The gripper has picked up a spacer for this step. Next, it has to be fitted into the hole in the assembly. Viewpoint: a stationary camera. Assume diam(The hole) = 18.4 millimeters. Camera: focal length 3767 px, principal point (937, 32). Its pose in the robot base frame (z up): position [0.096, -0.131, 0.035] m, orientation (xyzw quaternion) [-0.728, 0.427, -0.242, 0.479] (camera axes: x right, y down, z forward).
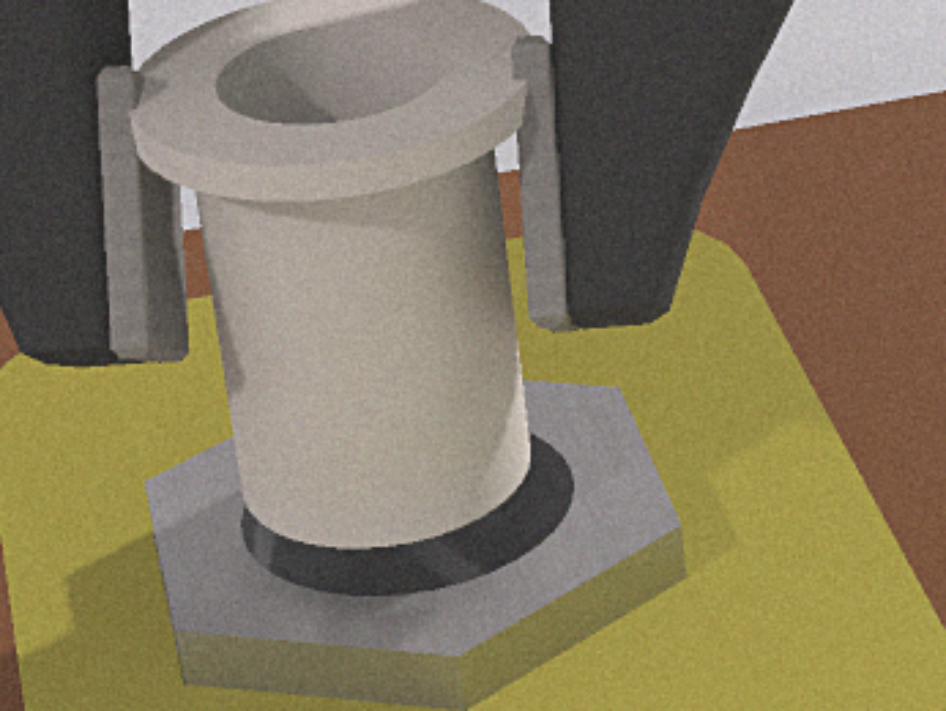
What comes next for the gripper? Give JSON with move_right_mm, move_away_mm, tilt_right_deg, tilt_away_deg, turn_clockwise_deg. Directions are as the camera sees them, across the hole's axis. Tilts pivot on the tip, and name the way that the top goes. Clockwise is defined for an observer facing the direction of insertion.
{"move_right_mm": 0.9, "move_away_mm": -0.1, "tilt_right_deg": 0, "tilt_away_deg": 0, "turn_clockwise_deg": 0}

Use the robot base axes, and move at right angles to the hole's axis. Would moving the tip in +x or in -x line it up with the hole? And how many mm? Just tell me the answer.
0.5 mm +x

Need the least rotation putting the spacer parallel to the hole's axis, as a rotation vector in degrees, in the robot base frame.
[0, 0, 0]

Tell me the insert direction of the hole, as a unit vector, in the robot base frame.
[0.00, 0.00, -1.00]

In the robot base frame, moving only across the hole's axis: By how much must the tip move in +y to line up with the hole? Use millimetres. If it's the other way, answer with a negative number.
-0.7
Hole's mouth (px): (408, 502)
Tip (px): (387, 469)
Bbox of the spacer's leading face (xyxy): [242, 395, 530, 548]
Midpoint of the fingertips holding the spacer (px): (355, 343)
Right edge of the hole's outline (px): (573, 477)
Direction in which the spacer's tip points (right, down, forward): [0.06, 0.90, 0.42]
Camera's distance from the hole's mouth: 21.2 cm
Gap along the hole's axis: 2.3 mm
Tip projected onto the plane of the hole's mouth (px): (392, 504)
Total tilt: 0.1 degrees
